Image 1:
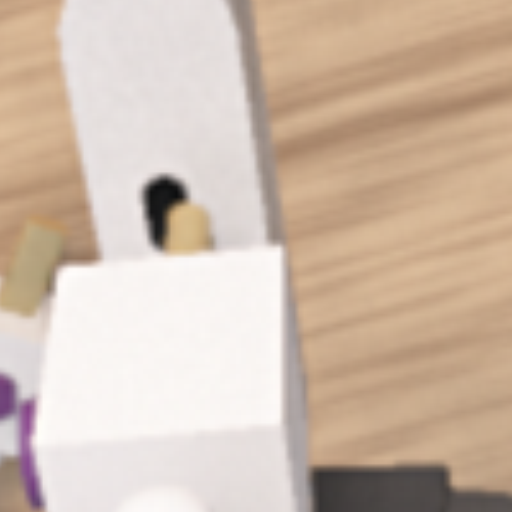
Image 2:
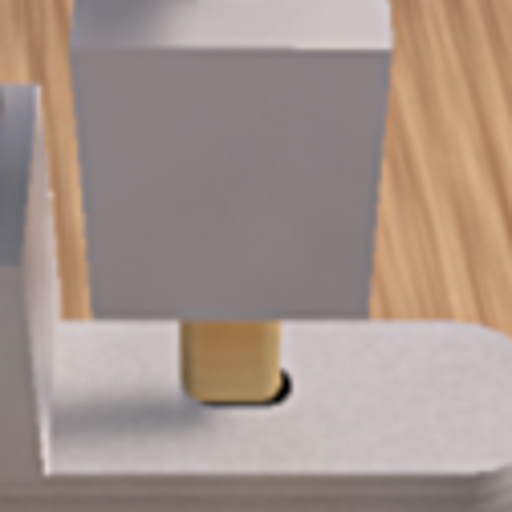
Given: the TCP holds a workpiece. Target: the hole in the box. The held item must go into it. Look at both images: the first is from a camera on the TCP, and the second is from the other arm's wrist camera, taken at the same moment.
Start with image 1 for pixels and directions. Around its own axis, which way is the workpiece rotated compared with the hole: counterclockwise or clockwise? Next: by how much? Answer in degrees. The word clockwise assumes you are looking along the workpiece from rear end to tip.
1° clockwise

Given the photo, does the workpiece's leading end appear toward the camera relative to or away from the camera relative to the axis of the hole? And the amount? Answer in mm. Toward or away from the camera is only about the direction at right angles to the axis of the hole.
0.4 mm away

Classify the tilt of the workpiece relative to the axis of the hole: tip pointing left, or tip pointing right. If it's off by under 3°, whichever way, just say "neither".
neither
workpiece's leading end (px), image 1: [193, 238]
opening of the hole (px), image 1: [168, 215]
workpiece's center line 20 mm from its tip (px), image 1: [185, 370]
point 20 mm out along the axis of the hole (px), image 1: [158, 342]
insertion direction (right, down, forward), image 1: [-0.01, -0.58, 0.81]
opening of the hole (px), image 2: [241, 385]
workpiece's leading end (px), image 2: [229, 384]
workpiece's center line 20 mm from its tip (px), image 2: [230, 197]
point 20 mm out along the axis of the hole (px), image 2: [244, 204]
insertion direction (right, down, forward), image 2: [0.00, 0.68, 0.73]
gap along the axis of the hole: 2.9 mm
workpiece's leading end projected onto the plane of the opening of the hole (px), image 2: [229, 407]
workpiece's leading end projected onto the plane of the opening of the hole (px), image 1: [194, 221]
